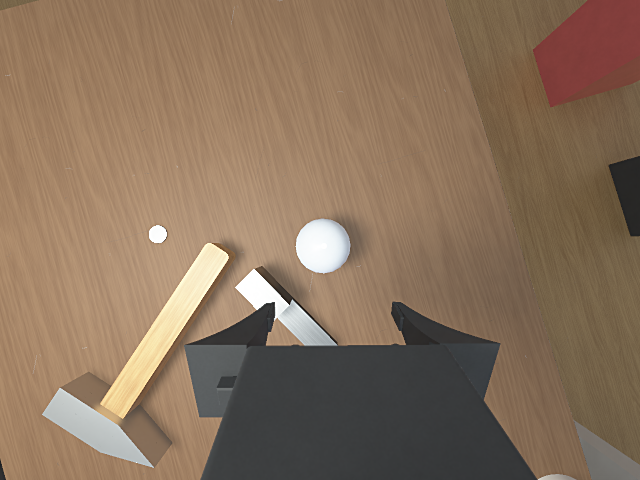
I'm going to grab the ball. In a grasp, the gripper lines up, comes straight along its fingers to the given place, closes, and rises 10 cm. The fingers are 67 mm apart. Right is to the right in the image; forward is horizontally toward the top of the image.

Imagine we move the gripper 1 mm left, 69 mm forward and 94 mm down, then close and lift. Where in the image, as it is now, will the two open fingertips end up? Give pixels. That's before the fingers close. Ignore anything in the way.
(290, 210) and (360, 211)

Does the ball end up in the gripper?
No

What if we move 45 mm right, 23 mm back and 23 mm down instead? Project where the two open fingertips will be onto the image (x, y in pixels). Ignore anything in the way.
(348, 333) and (448, 332)

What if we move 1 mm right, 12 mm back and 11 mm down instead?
(279, 321) and (386, 321)

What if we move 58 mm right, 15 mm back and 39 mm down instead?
(362, 314) and (453, 314)

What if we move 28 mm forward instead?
(275, 259) and (391, 259)

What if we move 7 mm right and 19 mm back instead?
(287, 340) and (404, 339)

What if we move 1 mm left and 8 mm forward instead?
(273, 294) and (389, 293)

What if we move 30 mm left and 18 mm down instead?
(232, 301) and (336, 300)
